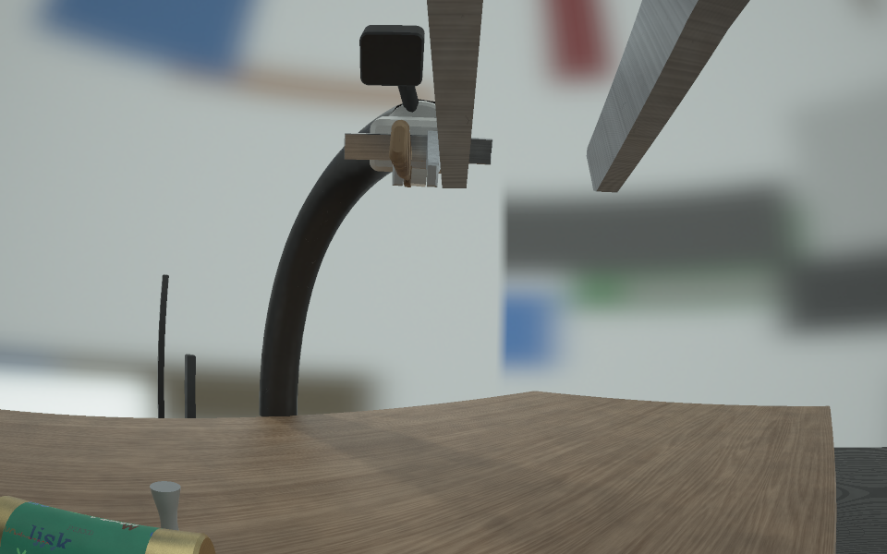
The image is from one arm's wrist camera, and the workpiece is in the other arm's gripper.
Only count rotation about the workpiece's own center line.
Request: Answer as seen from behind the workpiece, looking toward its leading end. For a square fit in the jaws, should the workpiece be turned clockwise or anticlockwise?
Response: clockwise
